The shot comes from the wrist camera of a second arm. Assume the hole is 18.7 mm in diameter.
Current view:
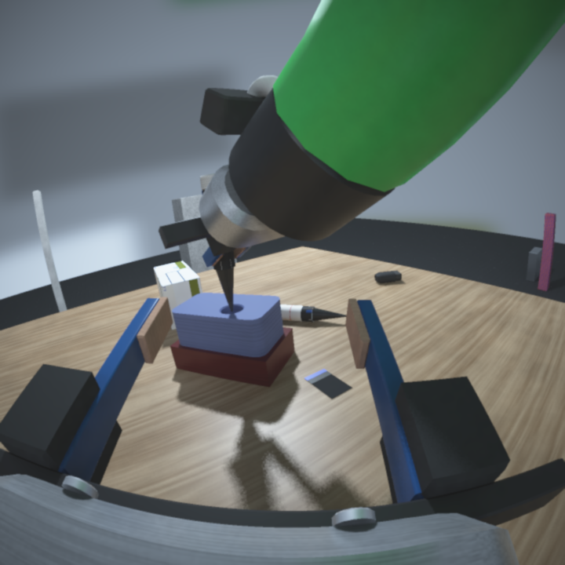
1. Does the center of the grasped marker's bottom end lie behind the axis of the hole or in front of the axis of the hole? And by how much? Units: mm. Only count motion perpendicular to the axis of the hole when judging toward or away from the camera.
Hard to tell from this view: somewhere between 9.0 mm in front and 1.0 mm behind. I'd look again from closer, or from another side.
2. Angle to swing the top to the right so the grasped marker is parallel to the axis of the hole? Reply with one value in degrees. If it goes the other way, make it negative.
0
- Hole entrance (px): (231, 308)
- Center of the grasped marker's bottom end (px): (232, 311)
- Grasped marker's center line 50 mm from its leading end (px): (221, 250)
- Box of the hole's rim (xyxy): [220, 304, 243, 313]
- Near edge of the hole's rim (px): (232, 313)
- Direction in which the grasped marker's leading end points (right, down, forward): [0.11, 0.95, 0.31]
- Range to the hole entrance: 25.8 cm
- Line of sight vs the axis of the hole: 69°
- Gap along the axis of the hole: 0.2 mm
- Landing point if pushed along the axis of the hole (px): (232, 311)
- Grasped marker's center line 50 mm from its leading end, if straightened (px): (222, 250)
